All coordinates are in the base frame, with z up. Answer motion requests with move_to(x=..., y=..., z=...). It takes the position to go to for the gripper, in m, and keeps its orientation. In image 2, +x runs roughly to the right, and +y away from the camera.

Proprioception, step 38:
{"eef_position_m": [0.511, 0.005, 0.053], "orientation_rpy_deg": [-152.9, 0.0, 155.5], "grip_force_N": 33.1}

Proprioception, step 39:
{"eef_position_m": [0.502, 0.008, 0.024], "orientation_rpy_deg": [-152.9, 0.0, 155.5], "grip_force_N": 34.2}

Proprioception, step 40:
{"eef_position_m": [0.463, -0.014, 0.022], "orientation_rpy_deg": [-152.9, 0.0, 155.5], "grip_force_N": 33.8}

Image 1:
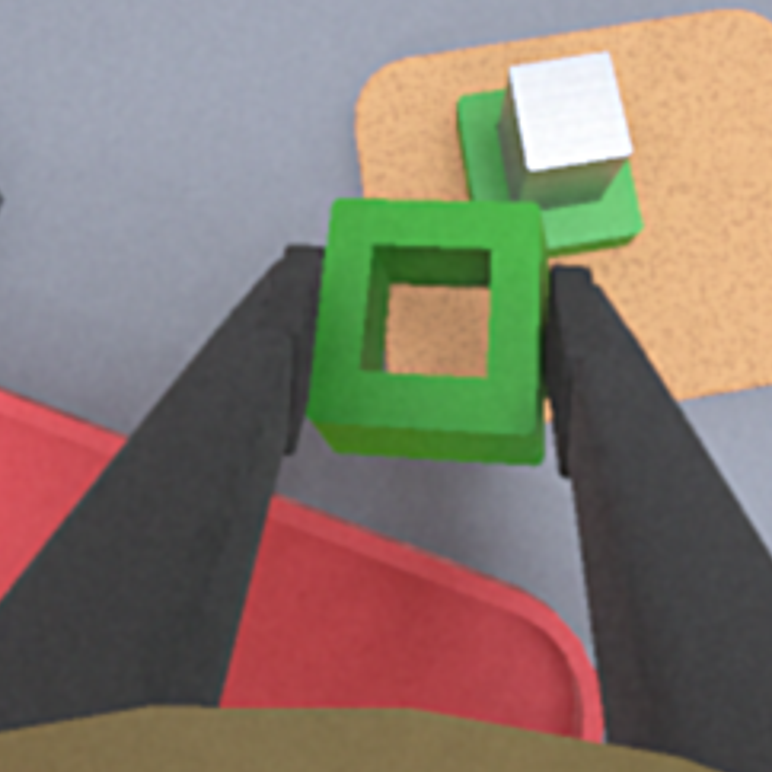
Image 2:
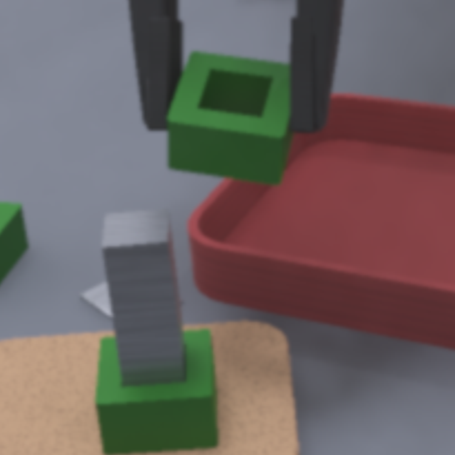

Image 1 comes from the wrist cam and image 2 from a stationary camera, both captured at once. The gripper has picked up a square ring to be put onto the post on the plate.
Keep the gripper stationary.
move_to(x=0.463, y=-0.014, z=0.022)
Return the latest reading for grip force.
33.8 N
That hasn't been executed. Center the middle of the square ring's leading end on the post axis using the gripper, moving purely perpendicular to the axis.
move_to(x=0.437, y=-0.035, z=0.022)
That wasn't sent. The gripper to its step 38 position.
move_to(x=0.511, y=0.005, z=0.053)
